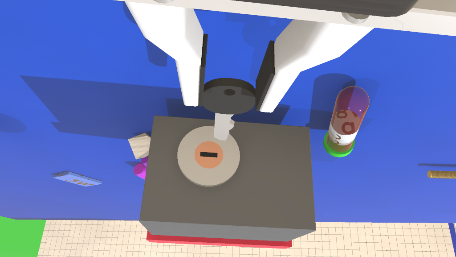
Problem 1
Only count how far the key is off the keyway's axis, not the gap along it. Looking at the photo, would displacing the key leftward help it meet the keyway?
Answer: Yes

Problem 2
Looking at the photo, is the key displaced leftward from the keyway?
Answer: No

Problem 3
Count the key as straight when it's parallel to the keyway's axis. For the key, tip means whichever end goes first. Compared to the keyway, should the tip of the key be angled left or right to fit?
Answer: Left.

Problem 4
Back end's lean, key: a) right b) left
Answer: b

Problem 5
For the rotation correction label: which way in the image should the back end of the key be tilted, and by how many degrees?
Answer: Right, 1.9°

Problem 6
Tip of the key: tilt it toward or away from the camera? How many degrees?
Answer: Away, 2.4°

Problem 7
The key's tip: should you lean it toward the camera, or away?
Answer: away

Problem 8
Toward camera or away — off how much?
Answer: 1.2 mm away from the camera.

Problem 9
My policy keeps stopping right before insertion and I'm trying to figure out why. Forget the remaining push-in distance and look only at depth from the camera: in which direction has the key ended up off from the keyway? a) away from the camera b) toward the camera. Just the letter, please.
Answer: a

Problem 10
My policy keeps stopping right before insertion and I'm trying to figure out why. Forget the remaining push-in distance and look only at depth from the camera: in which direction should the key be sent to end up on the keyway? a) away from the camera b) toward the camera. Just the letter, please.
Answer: b
